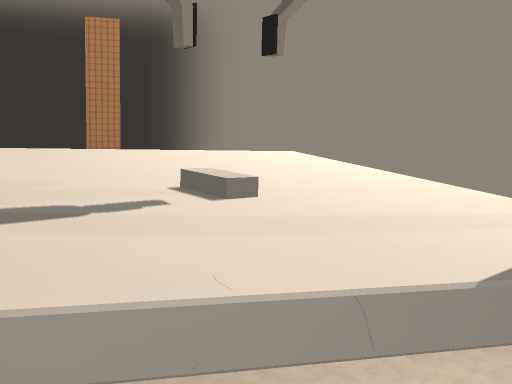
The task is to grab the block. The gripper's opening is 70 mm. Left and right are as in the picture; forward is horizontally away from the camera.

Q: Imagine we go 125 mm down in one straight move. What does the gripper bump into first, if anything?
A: The table
